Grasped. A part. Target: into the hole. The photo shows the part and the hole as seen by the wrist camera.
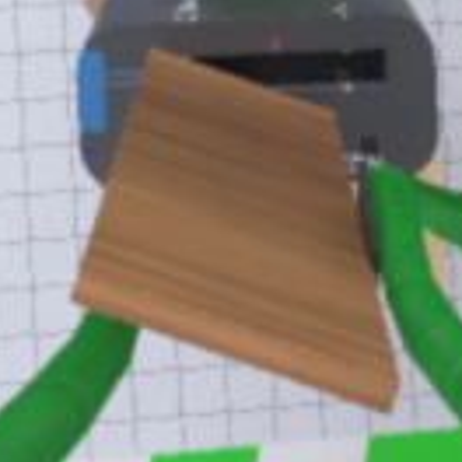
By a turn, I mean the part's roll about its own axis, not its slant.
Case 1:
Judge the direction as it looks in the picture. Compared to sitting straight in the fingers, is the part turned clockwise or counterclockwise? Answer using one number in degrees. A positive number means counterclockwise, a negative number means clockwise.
-21.6

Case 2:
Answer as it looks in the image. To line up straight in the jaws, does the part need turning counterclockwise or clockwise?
Counterclockwise
